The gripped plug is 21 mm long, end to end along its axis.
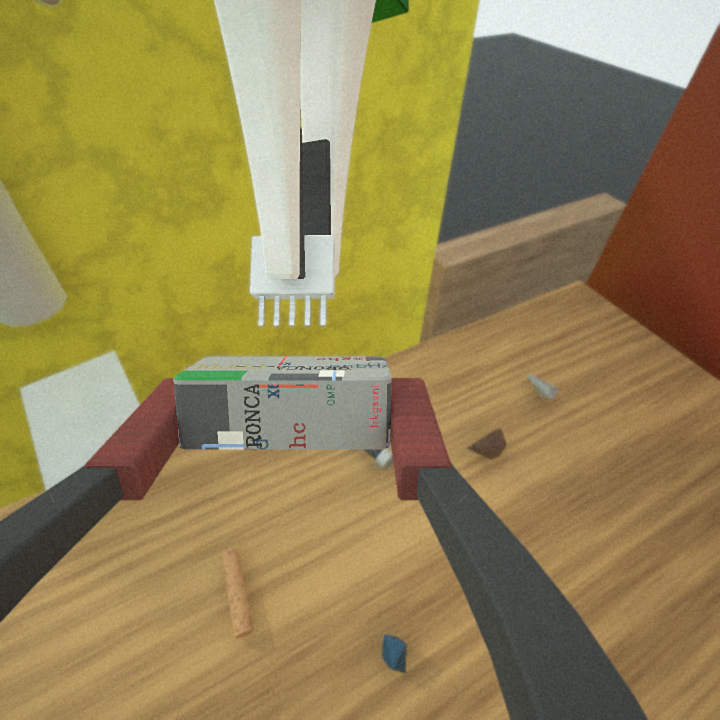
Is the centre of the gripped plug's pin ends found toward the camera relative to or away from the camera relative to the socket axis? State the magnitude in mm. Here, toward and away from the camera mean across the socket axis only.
toward, 2.2 mm
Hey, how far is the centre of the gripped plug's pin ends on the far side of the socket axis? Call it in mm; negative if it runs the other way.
-2.2
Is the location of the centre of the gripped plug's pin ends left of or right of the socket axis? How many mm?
right, 5.1 mm
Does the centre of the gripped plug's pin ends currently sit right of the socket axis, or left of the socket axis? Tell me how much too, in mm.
right, 5.1 mm
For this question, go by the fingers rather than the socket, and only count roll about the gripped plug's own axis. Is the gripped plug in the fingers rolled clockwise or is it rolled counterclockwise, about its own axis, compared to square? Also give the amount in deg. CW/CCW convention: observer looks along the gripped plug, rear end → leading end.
counterclockwise, 27°
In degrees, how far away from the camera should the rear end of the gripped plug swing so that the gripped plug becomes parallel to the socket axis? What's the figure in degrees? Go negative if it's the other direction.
-20
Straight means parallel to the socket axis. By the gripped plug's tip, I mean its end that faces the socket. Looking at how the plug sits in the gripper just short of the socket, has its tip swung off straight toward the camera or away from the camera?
Its tip has swung 20° toward the camera.
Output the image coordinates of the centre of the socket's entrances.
[271, 365]
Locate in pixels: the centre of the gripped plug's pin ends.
[292, 325]
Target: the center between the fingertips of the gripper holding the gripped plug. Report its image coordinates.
[304, 277]
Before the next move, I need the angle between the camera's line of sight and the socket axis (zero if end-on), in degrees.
77°
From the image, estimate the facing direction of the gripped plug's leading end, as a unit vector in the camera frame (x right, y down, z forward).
[0.00, 0.99, -0.15]
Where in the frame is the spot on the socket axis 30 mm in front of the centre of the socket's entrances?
[265, 232]
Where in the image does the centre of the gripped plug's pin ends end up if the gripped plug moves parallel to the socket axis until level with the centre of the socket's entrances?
[293, 367]
